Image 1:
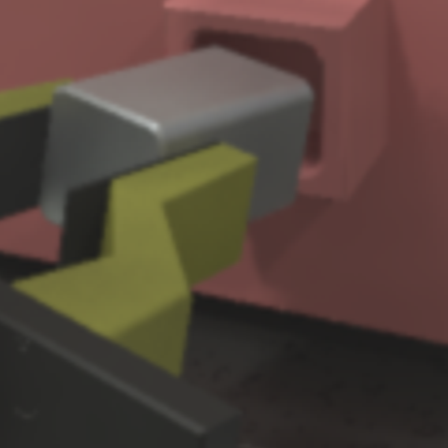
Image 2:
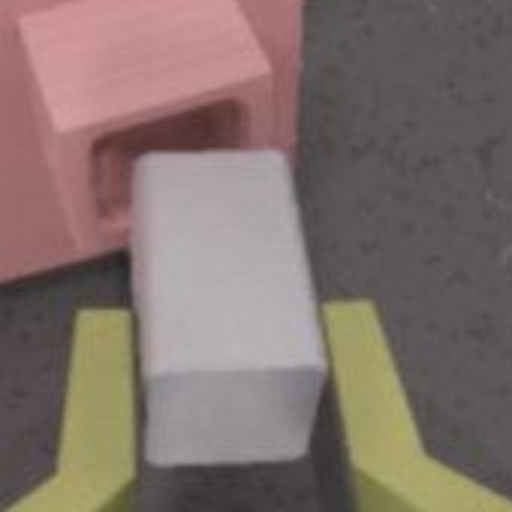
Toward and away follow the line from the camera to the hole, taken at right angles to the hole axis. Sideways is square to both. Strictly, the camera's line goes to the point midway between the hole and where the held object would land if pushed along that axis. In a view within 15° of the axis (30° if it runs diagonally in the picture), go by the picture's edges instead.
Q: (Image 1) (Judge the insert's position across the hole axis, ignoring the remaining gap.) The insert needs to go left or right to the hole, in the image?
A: Left
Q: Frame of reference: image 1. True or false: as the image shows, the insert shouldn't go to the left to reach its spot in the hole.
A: False
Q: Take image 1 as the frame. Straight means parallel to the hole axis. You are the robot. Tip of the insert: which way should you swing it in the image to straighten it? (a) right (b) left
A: b
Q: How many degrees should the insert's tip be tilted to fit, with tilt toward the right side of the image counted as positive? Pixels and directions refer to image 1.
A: -18°
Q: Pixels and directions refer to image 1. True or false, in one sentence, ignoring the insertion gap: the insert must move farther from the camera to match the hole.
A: True, it must move farther from the camera.
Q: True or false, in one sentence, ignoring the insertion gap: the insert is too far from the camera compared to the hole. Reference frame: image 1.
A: False, it is not too far from the camera.
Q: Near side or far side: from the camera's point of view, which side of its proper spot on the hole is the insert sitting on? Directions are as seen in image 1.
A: Near side
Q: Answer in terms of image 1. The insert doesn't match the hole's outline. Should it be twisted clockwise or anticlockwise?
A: anticlockwise
